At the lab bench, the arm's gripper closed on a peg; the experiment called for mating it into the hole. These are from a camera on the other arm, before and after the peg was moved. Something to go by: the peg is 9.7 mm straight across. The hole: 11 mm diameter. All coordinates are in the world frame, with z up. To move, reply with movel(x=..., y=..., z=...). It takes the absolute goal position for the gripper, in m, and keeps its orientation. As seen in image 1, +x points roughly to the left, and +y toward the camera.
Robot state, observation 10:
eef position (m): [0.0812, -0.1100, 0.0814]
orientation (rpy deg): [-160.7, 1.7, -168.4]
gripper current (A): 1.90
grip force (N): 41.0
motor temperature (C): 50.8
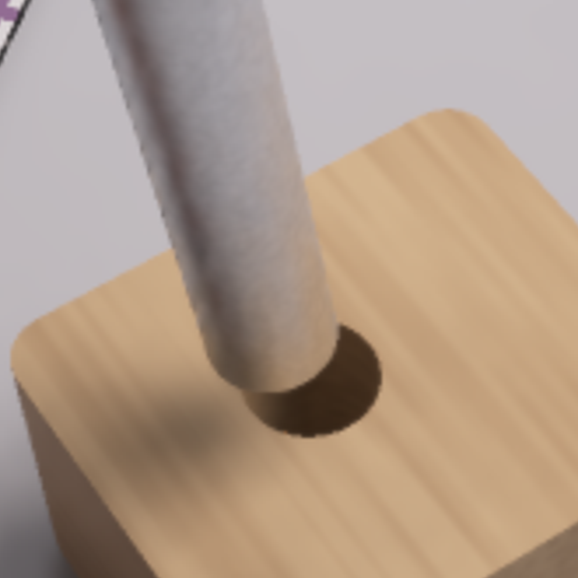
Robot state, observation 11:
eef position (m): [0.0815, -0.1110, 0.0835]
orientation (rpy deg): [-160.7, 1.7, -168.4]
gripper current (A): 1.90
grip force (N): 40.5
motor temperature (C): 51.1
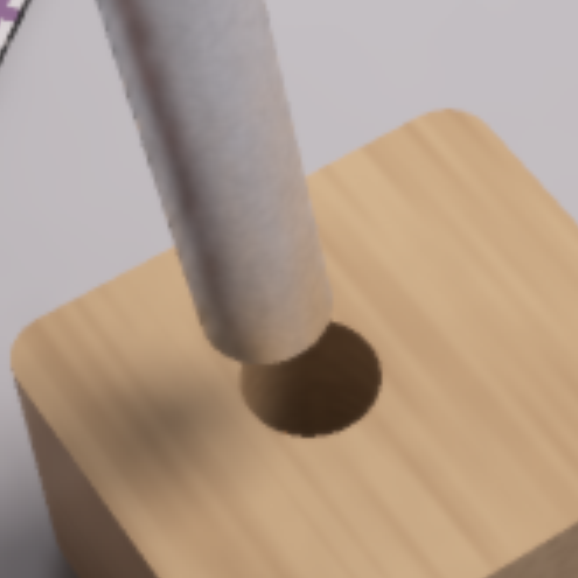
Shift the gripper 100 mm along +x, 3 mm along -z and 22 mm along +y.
movel(x=0.1815, y=-0.0890, z=0.0805)

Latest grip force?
40.5 N

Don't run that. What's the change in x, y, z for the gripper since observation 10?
[0.0003, -0.0010, 0.0021]
